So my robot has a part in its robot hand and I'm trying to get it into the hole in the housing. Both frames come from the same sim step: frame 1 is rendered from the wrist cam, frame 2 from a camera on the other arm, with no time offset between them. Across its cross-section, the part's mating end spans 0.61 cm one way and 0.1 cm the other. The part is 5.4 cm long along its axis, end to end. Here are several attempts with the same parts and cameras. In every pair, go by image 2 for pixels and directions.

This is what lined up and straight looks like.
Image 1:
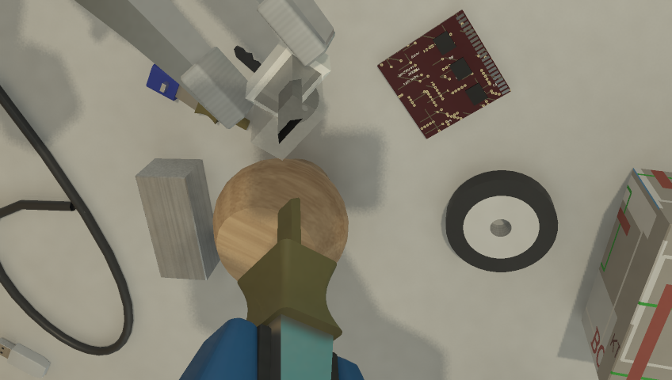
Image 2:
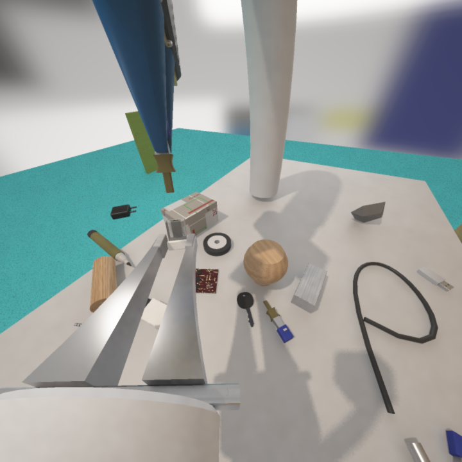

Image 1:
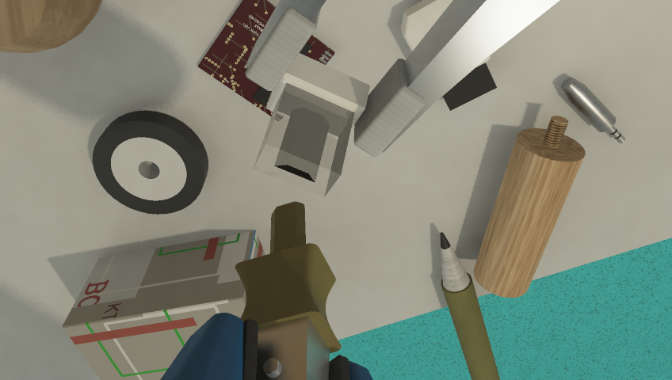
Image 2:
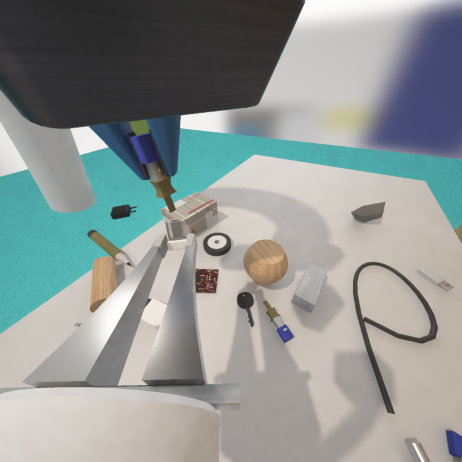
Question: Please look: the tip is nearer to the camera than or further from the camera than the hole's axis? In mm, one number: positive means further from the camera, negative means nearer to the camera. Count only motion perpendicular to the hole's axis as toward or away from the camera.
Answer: 0
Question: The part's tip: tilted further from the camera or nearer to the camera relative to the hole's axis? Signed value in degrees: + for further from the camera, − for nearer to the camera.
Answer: 12
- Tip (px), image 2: x=173, y=211
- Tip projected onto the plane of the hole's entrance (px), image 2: x=175, y=220

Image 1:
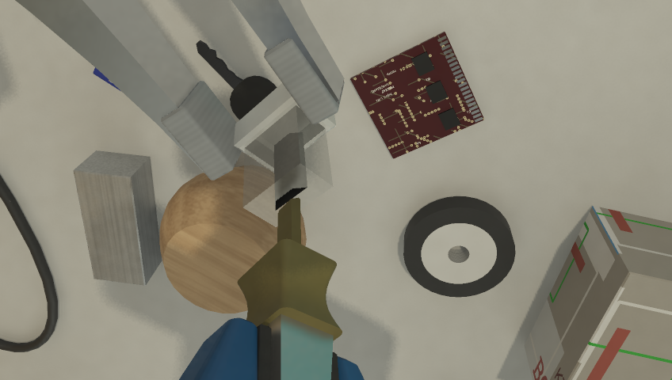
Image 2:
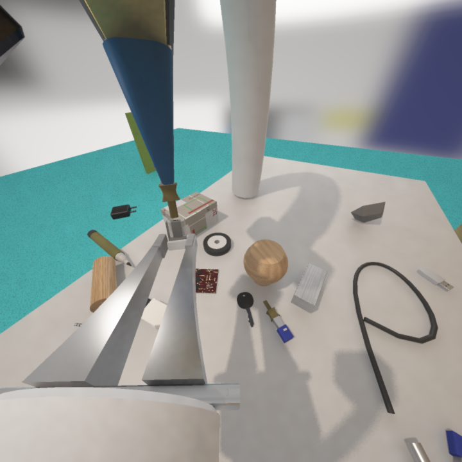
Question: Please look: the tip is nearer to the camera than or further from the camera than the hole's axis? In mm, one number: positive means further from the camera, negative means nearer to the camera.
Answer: 0
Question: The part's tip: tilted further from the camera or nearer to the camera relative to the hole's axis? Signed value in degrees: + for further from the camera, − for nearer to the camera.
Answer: 3
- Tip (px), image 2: x=174, y=217
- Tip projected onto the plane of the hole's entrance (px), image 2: x=175, y=220

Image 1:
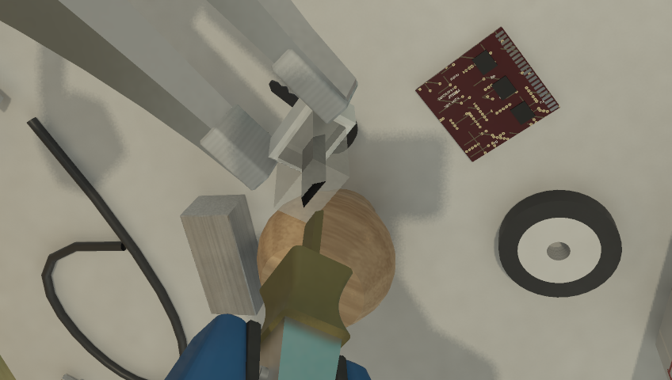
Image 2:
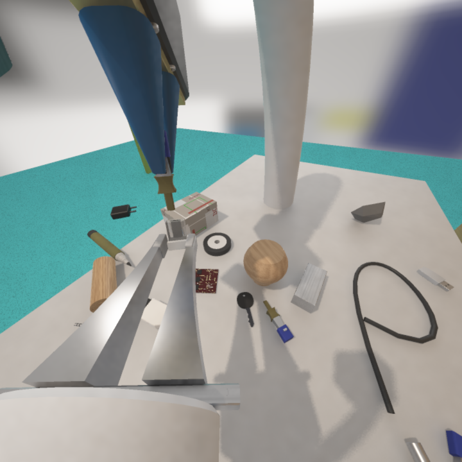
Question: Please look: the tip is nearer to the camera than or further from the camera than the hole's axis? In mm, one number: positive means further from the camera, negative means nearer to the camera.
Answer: 0
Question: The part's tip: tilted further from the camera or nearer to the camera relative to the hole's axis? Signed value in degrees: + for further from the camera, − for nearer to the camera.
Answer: 5
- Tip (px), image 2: x=171, y=210
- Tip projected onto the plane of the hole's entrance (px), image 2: x=173, y=220
